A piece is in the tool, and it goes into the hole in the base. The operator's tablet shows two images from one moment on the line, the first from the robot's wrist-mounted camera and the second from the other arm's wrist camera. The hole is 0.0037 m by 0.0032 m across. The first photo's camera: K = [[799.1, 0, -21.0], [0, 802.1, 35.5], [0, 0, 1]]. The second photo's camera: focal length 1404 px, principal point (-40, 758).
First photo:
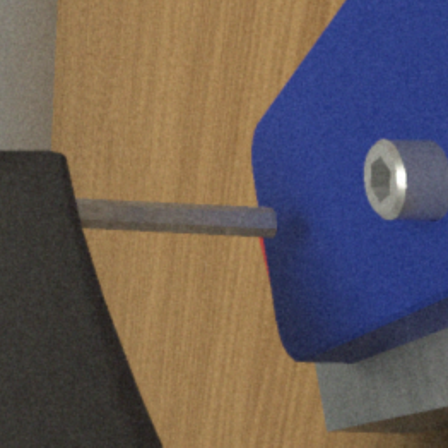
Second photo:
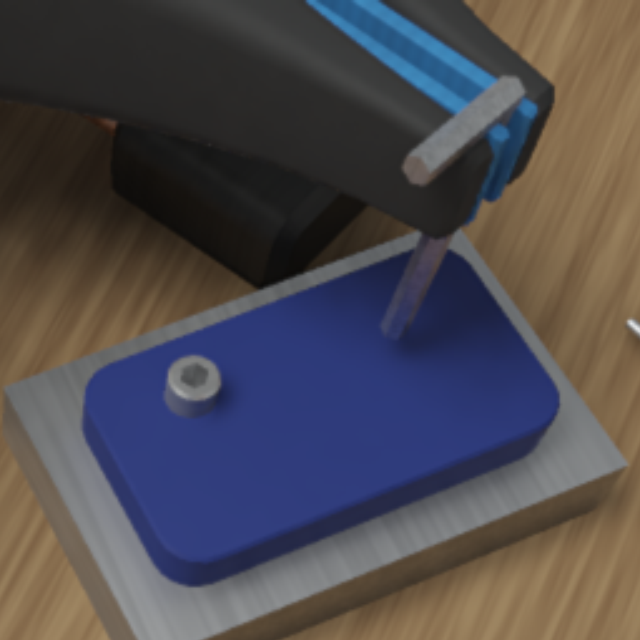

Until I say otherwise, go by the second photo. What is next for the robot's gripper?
Turn the piece 20° clockwise, as seen from its tail end. Shift the piece 20.5 mm left and 13.5 mm toward the camera. Then guide it straight in.
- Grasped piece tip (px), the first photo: (274, 222)
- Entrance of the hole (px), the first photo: (380, 179)
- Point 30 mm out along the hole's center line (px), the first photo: (1, 172)
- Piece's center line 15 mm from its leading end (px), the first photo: (134, 215)
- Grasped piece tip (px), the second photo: (393, 330)
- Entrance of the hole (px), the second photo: (195, 375)
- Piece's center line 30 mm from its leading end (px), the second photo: (481, 139)
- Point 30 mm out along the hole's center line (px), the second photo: (236, 186)
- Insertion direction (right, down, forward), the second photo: [0.02, 0.36, 0.93]
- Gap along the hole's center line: 0.2 mm
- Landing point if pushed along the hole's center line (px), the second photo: (392, 331)
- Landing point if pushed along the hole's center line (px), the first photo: (276, 222)

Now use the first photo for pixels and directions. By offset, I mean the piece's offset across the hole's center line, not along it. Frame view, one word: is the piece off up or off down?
down

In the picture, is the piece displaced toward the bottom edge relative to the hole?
Yes
